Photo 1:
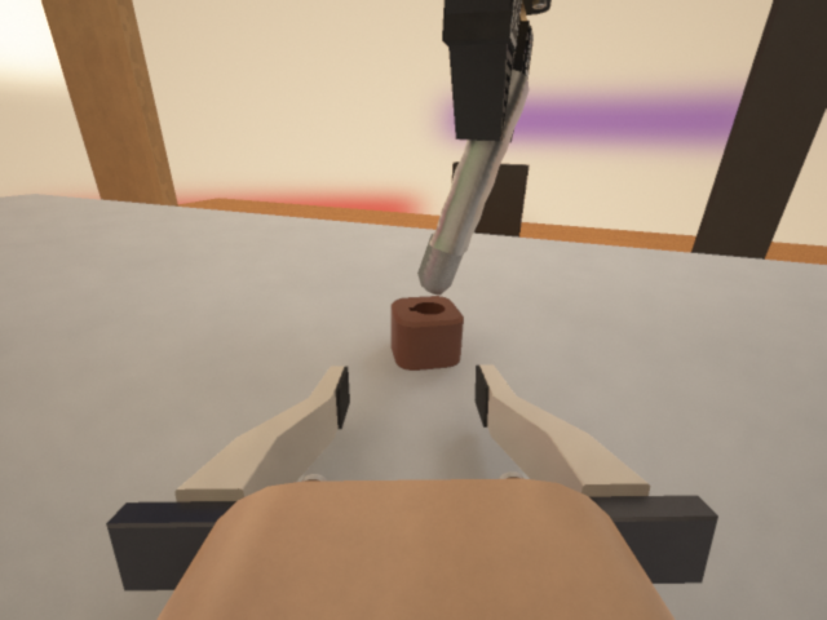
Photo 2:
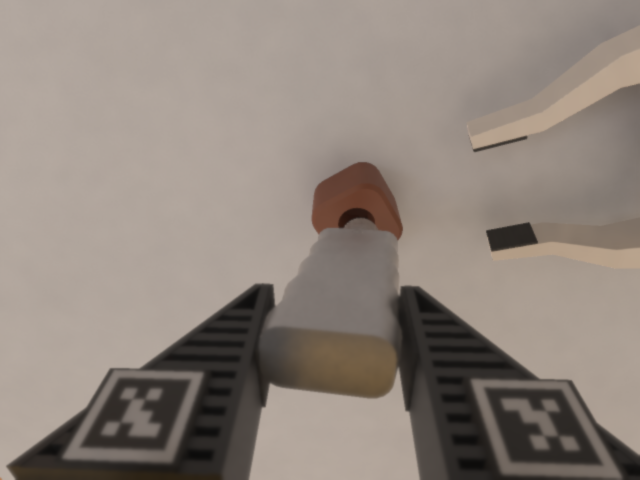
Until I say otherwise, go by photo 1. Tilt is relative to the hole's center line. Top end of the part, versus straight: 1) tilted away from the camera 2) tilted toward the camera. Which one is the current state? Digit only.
1
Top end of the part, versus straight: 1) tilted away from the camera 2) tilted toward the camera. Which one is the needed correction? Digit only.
2
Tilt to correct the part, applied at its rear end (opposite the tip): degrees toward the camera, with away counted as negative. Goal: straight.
3°
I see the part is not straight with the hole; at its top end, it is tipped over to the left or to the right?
It is tipped to the right.
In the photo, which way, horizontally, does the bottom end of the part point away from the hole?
Left
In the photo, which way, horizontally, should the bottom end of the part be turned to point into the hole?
Right
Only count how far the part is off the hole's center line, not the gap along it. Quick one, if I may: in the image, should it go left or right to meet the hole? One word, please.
left
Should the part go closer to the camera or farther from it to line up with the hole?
Farther
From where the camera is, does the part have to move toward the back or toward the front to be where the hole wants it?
back
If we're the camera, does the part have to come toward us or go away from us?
away from us
